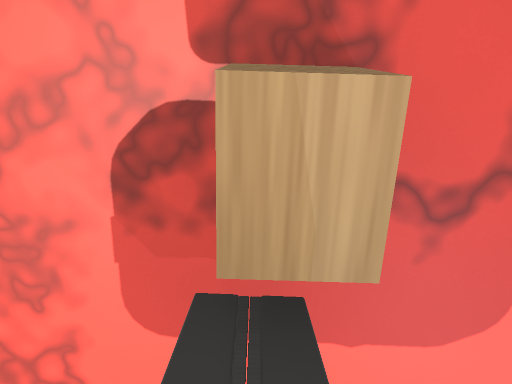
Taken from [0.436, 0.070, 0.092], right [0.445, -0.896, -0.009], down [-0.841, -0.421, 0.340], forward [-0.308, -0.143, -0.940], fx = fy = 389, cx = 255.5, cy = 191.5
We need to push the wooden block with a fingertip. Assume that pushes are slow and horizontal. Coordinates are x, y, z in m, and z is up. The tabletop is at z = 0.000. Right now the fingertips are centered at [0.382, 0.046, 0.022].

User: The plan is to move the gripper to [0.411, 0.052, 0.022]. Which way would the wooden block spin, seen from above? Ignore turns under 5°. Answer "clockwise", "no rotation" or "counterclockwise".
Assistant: no rotation

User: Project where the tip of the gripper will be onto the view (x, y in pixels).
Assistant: [286, 213]

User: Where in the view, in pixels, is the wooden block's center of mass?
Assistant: [295, 158]
